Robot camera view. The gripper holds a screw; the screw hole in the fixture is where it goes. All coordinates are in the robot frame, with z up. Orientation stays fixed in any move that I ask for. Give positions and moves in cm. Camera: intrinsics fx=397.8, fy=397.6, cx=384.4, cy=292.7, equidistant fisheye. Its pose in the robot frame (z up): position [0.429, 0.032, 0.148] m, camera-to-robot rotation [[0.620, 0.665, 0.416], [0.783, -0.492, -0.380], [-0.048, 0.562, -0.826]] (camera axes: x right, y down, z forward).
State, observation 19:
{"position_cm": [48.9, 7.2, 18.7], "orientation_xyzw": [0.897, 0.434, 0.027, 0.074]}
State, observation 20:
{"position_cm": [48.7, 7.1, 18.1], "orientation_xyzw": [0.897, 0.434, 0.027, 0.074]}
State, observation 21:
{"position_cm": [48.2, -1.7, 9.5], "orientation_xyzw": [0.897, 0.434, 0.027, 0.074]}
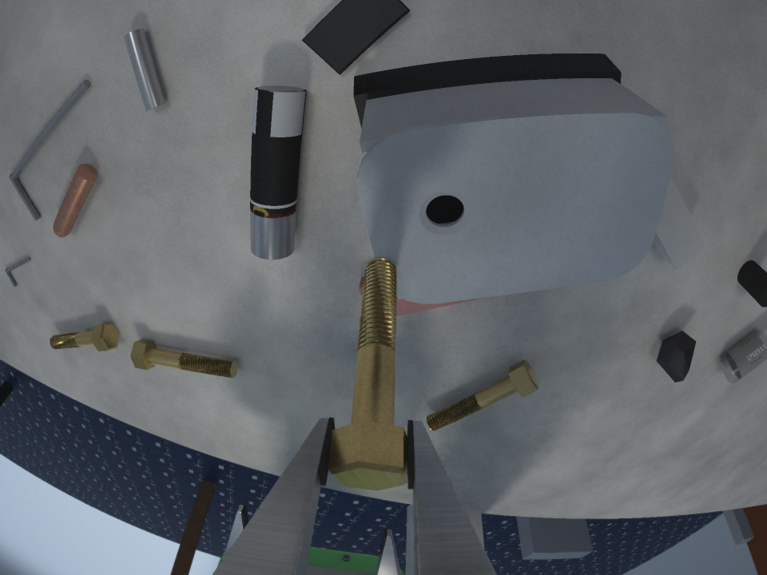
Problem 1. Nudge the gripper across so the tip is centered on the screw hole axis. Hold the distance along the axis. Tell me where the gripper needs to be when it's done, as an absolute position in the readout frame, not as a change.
[47.8, 0.9, 9.8]
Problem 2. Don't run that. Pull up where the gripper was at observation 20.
[48.7, 7.1, 18.1]
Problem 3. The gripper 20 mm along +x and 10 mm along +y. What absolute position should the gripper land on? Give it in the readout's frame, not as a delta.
[50.2, -0.7, 9.5]
